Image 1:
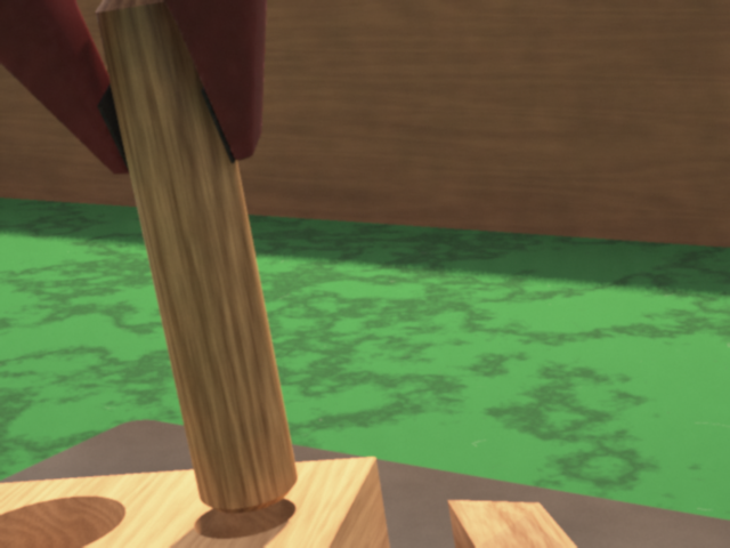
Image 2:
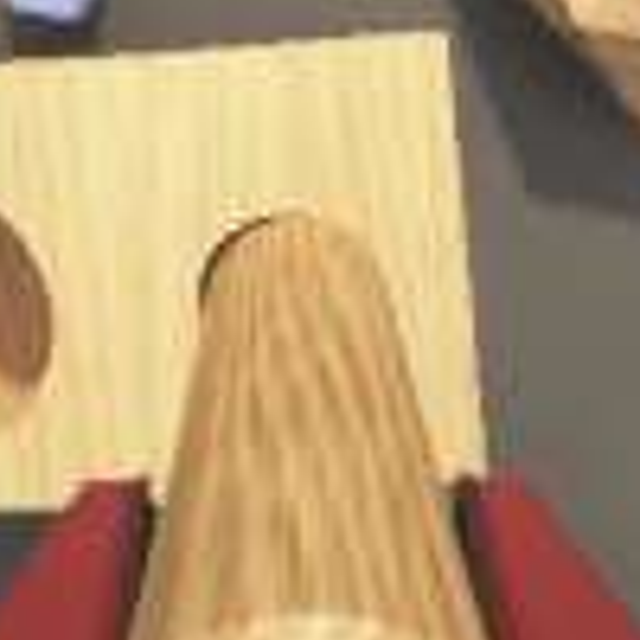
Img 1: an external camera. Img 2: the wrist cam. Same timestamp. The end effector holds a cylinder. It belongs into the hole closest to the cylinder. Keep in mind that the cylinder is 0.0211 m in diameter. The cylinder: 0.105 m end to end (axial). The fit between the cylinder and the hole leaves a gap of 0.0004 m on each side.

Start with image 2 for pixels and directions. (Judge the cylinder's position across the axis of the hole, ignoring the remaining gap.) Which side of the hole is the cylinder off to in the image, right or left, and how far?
Right, 1.5 mm

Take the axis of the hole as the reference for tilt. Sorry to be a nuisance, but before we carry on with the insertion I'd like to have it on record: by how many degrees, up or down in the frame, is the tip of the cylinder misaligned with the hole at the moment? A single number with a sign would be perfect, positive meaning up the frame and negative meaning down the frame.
+4°

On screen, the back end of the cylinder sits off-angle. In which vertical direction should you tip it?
Up

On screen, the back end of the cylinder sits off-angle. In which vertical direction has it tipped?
Down

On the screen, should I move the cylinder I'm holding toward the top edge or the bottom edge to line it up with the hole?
bottom
